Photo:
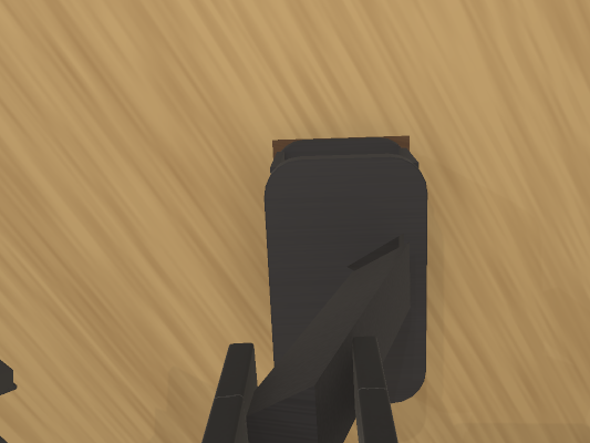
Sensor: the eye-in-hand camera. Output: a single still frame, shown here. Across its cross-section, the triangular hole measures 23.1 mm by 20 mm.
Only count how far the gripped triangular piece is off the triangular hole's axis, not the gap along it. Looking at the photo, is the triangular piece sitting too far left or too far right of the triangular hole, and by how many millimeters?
Too far right, 1 mm

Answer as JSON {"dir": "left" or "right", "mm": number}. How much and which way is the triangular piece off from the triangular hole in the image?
{"dir": "right", "mm": 1}

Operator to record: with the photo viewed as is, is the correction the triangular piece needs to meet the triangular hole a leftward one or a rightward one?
Leftward

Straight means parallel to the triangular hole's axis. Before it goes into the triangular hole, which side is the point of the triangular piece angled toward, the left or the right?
It's angled toward the right.

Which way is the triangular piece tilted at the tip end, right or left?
Right

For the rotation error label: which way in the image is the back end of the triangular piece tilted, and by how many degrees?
Left, 17°

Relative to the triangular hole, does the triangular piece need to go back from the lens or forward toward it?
Back from the lens, 1 mm.

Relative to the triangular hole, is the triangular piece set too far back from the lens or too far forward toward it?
Too far forward toward the lens, 1 mm.

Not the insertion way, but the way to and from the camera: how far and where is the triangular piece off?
1 mm too close to the camera
